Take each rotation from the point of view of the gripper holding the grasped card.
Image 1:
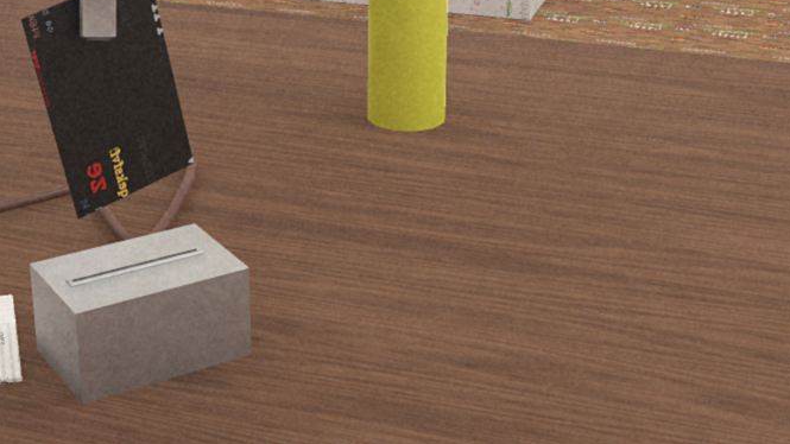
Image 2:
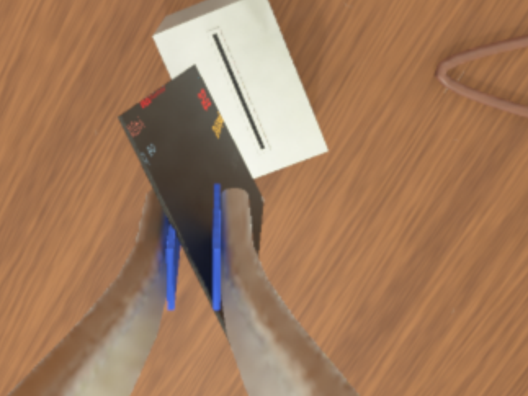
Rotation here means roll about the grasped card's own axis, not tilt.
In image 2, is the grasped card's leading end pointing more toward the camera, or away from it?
away
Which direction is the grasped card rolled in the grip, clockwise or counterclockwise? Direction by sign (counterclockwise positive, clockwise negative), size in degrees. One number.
+27.6
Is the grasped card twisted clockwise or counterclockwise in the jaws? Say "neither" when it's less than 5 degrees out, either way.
counterclockwise
